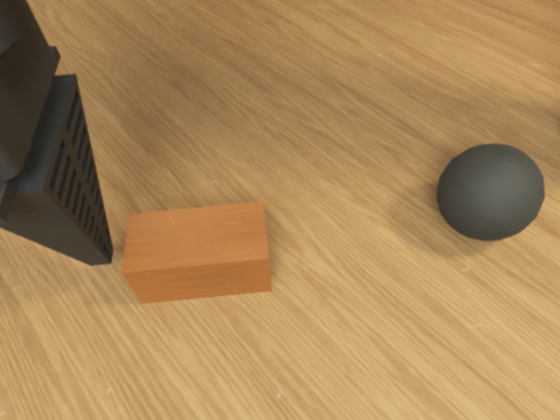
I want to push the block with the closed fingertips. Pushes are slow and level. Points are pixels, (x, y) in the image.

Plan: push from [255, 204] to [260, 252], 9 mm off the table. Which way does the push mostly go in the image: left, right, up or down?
down

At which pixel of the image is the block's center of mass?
[202, 253]

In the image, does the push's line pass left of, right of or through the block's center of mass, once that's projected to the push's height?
Right of it

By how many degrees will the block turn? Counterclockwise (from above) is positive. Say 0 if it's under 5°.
-32
